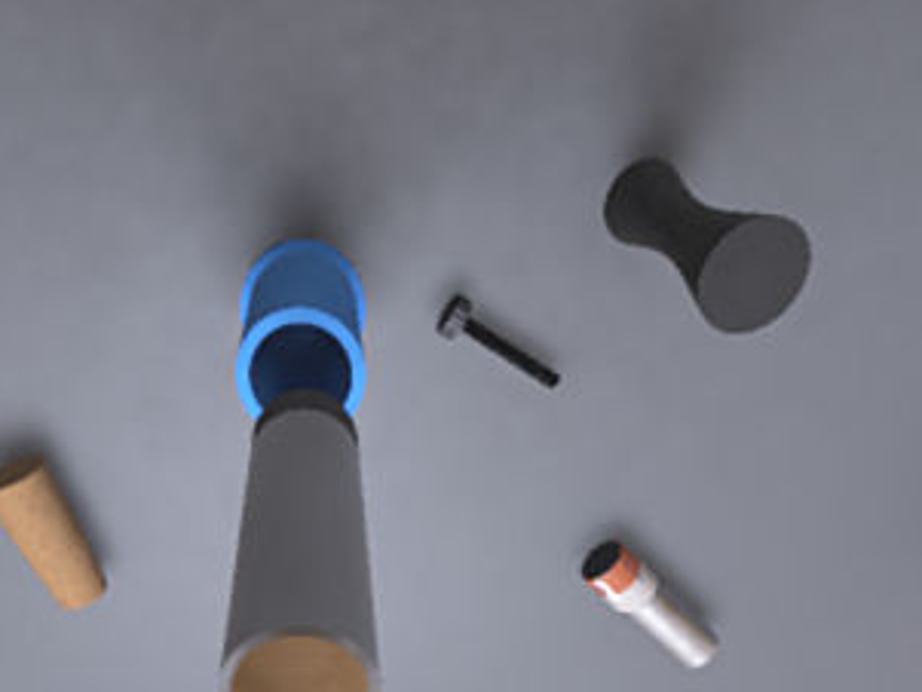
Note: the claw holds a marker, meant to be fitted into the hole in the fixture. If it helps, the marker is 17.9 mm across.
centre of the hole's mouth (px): (300, 377)
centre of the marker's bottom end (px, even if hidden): (305, 439)
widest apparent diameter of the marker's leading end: 93 px
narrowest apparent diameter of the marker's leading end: 89 px
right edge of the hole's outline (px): (352, 379)
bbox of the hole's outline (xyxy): [248, 322, 353, 428]
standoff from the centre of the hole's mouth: 29.3 mm
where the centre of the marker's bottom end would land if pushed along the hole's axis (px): (306, 377)
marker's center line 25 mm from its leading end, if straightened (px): (303, 510)
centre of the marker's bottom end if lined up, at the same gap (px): (298, 439)

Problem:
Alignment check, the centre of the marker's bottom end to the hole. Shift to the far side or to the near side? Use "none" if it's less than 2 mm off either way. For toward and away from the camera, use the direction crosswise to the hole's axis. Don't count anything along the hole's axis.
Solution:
none

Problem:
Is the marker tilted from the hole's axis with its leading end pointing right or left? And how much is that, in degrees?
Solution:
0.0°
